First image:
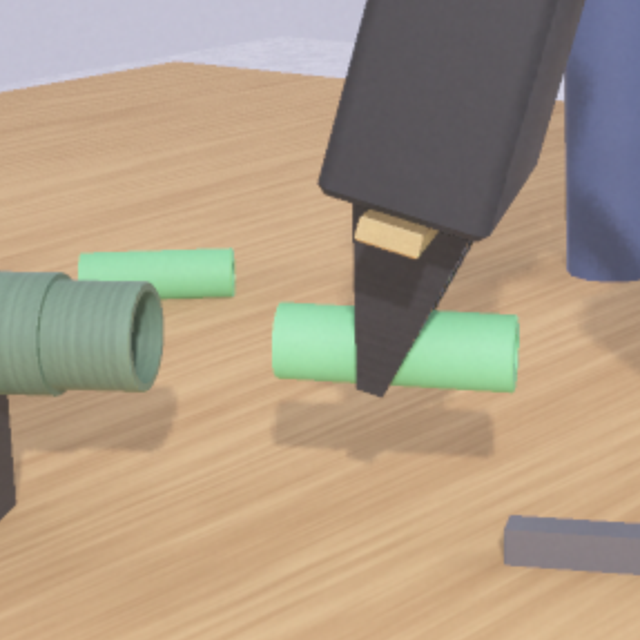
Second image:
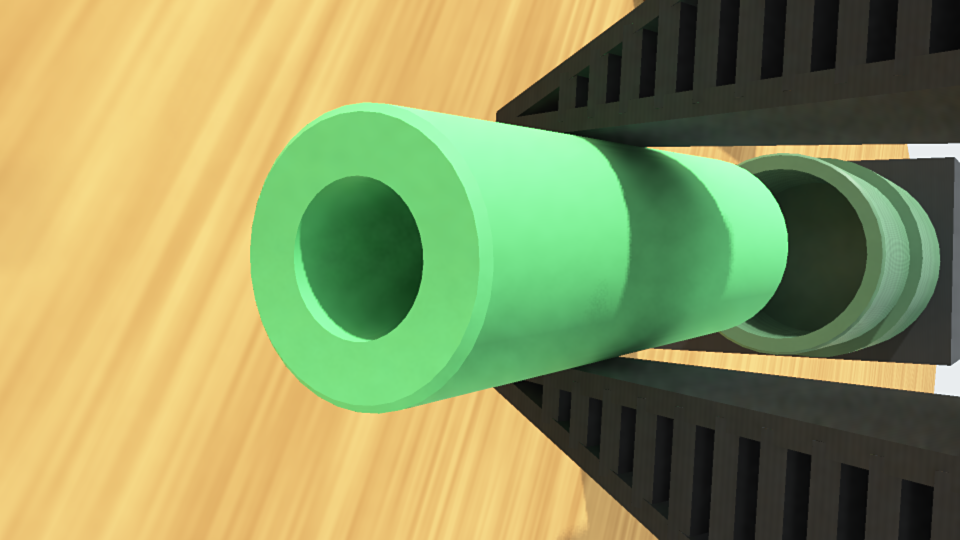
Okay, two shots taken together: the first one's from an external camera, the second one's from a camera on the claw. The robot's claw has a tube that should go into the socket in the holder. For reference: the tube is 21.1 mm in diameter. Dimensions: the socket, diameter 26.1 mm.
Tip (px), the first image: (279, 340)
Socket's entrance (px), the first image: (147, 336)
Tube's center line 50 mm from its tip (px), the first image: (459, 350)
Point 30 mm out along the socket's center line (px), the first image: (249, 339)
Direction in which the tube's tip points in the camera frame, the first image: [-0.98, -0.04, 0.19]
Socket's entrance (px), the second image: (777, 253)
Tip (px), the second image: (700, 245)
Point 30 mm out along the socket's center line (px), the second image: (719, 248)
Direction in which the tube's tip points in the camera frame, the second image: [0.54, -0.03, 0.84]
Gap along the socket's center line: 38.6 mm
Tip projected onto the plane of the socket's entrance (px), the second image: (779, 253)
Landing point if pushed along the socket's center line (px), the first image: (147, 336)

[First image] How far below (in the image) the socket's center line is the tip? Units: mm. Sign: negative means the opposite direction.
-0.2

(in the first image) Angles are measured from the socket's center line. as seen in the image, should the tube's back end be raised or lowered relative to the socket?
it should be raised.

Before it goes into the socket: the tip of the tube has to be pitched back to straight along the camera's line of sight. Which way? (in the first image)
Away from the lens

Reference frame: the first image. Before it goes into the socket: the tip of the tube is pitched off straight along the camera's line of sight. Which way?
Toward the lens
